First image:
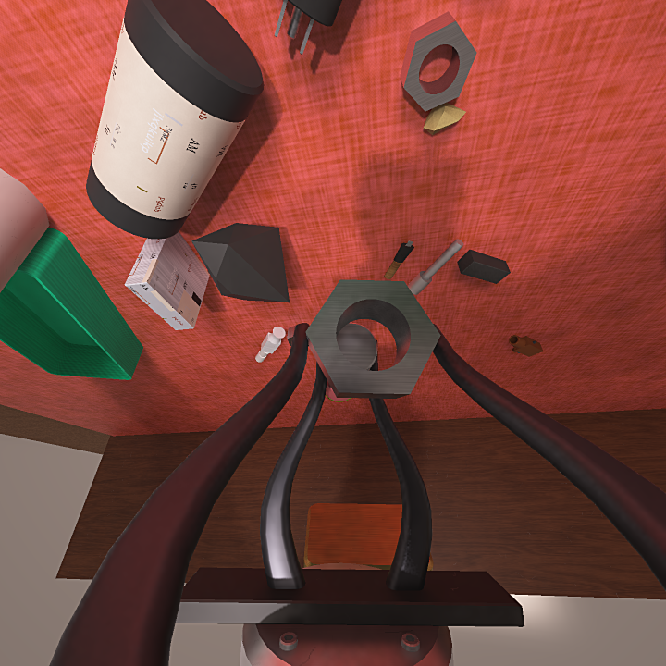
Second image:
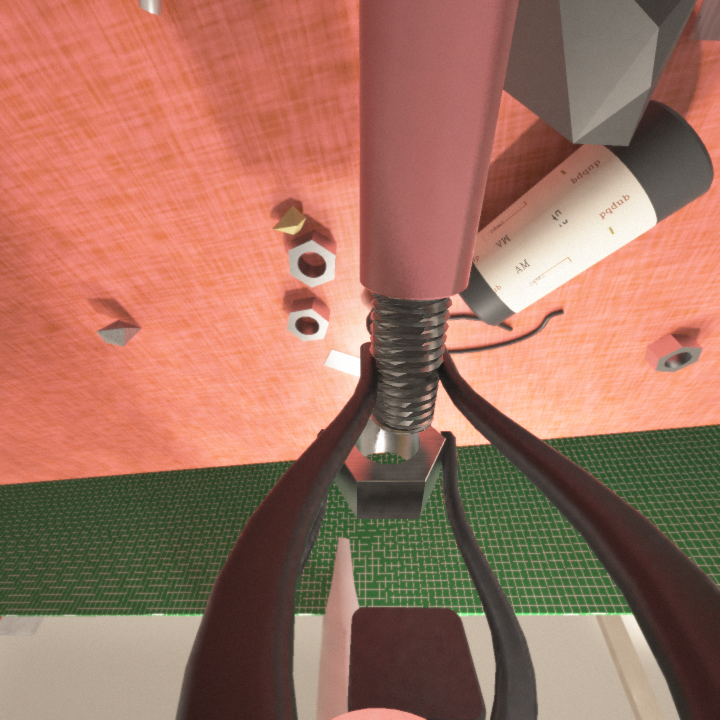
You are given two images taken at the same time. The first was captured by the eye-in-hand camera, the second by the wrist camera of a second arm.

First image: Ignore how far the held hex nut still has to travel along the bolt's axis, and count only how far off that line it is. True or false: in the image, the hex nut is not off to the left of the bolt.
True

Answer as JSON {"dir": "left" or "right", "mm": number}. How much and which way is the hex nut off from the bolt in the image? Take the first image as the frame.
{"dir": "right", "mm": 4.0}

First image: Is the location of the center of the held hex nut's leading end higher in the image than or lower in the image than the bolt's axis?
lower
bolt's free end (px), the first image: [351, 347]
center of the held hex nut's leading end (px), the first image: [365, 348]
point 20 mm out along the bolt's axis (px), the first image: [356, 331]
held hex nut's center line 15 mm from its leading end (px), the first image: [372, 335]
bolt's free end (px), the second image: [401, 413]
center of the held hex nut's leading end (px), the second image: [386, 438]
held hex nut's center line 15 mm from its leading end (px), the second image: [385, 470]
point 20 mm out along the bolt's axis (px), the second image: [397, 459]
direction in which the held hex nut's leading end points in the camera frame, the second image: [0.00, -0.86, -0.52]
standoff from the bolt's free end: 8.0 mm
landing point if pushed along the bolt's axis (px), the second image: [388, 418]
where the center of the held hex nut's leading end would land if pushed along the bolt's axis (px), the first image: [362, 353]
